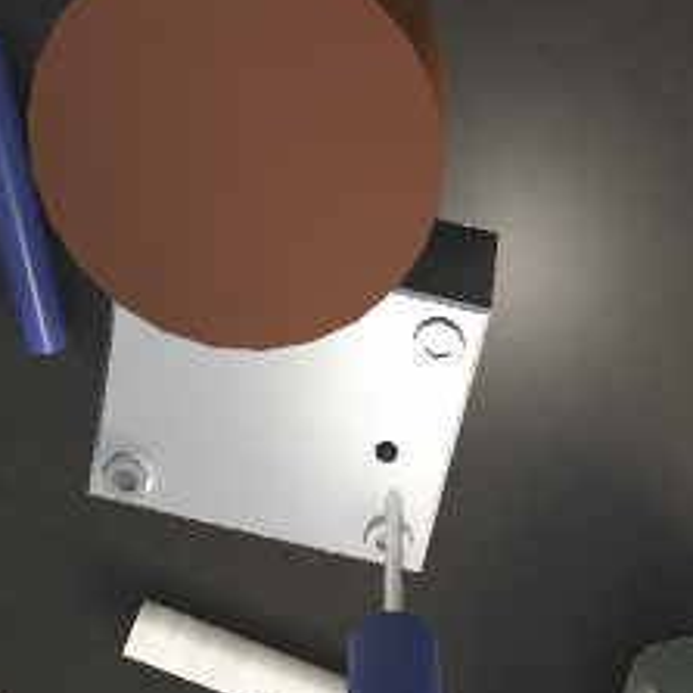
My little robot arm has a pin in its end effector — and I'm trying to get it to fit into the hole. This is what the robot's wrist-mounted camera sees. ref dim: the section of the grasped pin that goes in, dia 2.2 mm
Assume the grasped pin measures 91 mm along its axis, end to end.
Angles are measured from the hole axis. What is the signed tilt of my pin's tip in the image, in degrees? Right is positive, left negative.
-5°
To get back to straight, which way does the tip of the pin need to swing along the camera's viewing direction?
Toward the camera
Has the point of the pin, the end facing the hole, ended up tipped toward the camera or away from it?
Away from it
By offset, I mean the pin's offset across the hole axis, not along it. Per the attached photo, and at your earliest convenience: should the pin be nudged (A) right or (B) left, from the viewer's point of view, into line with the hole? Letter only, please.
B
